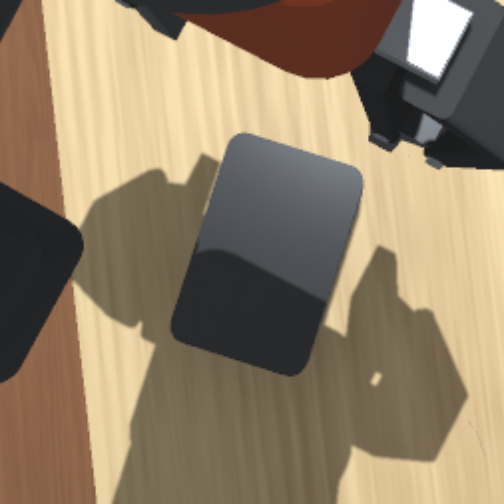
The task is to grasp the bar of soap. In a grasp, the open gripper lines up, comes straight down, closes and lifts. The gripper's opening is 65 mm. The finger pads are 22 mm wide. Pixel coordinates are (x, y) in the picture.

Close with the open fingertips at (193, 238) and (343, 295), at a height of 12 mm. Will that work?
Yes.
